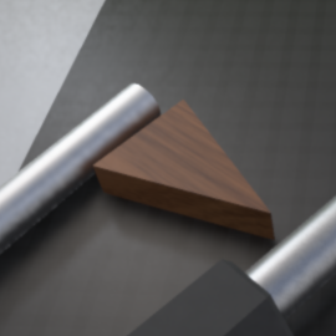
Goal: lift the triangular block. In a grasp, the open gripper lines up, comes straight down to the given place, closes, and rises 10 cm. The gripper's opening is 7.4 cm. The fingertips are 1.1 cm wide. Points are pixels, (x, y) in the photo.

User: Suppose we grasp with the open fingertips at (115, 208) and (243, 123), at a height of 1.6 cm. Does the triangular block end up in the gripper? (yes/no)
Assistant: yes
